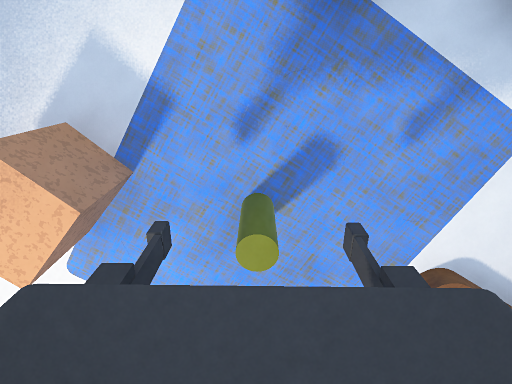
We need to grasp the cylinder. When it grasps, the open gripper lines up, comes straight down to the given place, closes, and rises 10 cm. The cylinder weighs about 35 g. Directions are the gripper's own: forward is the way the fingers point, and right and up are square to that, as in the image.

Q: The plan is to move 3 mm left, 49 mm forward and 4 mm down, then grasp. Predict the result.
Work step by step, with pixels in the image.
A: Open fingertips: (184, 206) and (321, 207)
Their height above the table: 22 mm
Way in: clear.
The fingers overlap it by 46 mm from their tips.
Width at the pads: 25 mm
Once gripped, the pads press on it about 15° from head-on.
Weight: about 35 g
Center of mass: (257, 227), 10 mm horizontally from the middle of where it's gripped
The pads can hold that.
Answer: It's held firmly, and lifts cleanly.
